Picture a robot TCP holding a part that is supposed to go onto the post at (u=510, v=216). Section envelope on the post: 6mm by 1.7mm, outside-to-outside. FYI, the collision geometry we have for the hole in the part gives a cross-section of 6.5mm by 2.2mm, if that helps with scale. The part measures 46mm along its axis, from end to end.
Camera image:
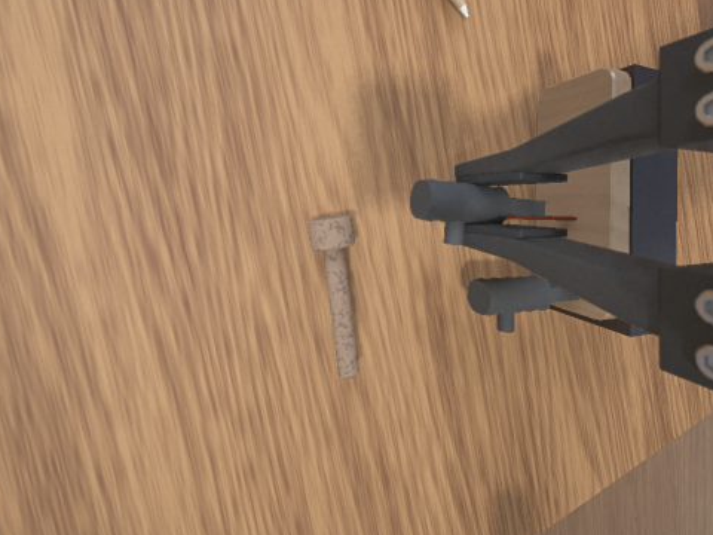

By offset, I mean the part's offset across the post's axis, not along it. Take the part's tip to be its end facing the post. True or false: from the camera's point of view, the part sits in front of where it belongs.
True
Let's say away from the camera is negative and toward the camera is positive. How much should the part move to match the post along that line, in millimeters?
-13.2 mm
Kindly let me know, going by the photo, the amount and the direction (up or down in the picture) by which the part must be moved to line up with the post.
Down, 3.3 mm
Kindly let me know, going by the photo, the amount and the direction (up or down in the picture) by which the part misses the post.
Up, 3.3 mm
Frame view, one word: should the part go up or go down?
down
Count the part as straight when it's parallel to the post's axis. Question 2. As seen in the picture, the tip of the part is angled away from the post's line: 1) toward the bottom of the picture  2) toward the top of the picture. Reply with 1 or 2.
1
